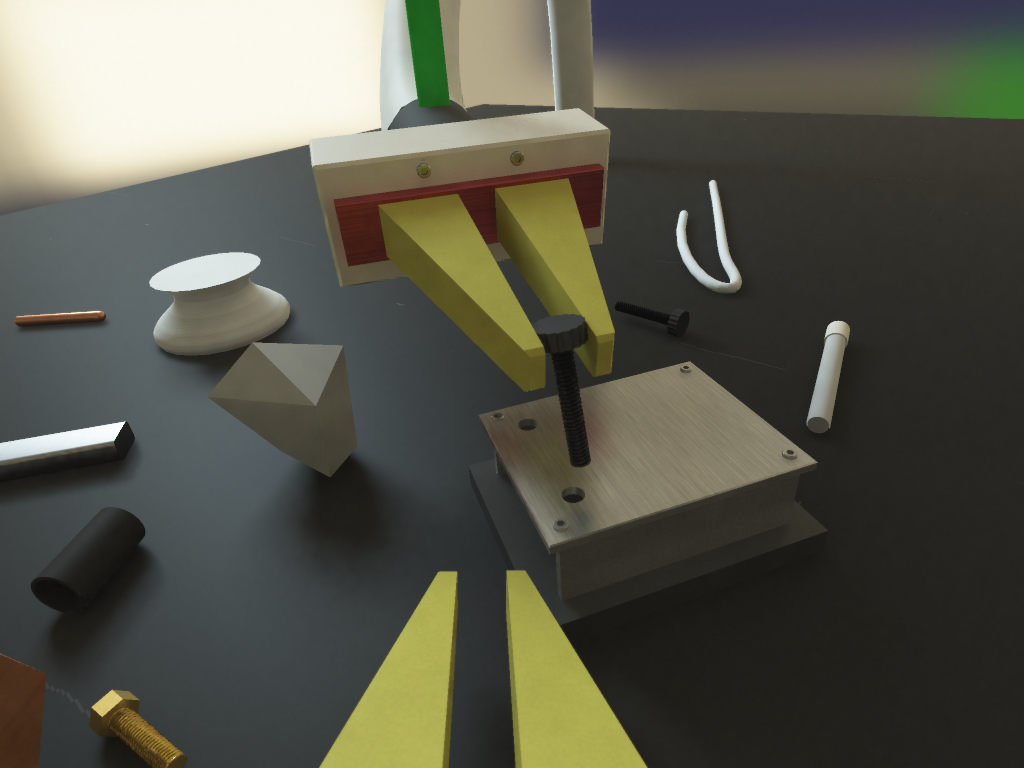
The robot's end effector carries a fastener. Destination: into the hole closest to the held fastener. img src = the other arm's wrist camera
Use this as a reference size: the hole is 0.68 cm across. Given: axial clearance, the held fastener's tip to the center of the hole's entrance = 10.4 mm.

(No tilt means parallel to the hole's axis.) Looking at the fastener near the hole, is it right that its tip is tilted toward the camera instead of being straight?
Yes
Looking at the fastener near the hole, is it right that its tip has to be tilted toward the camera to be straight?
No
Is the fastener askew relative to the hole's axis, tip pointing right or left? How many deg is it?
7° right
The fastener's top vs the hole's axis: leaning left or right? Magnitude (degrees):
7° left
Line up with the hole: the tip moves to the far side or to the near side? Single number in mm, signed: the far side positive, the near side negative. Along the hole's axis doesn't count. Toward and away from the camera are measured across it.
-1.9
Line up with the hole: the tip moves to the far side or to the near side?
Near side
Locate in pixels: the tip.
[580, 462]
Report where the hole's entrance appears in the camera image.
[573, 494]
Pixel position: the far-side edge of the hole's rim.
[573, 486]
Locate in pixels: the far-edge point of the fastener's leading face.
[580, 456]
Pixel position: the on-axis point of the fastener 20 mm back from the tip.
[570, 399]
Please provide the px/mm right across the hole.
3.5
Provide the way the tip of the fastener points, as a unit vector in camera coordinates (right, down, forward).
[0.19, 0.90, 0.40]
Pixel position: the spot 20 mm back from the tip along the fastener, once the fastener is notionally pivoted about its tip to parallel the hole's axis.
[579, 403]
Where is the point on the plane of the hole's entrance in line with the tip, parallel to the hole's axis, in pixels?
[581, 490]
